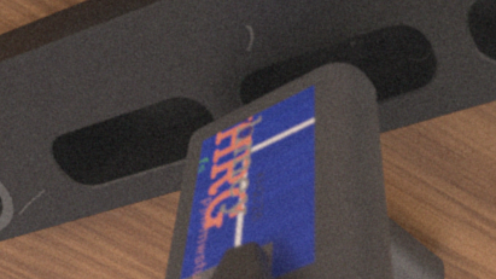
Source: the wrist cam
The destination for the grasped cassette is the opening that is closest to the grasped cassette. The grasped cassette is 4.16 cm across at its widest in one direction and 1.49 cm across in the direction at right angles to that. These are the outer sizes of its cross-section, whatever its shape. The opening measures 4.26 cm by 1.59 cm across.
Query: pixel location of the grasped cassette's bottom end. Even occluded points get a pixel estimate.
[280, 119]
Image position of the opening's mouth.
[334, 81]
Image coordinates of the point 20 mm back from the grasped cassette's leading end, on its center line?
[276, 195]
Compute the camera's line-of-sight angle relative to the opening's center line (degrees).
34 deg
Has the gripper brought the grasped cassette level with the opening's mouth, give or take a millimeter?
No
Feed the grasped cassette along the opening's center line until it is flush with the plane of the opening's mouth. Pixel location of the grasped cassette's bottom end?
[286, 96]
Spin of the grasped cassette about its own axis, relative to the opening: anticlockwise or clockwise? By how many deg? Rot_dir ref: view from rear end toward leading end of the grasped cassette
Anticlockwise, 9 deg
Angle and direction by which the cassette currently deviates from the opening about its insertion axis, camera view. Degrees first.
9° counterclockwise
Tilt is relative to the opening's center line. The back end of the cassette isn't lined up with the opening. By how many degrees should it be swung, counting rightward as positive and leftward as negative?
-8°
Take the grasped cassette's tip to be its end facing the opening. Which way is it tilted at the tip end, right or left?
left
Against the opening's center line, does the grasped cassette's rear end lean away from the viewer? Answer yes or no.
Yes
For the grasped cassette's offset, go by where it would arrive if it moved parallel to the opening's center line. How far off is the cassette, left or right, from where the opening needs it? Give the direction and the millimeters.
9.4 mm left
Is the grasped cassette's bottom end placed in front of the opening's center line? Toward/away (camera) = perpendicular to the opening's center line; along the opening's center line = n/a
No
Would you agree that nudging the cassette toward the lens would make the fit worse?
No
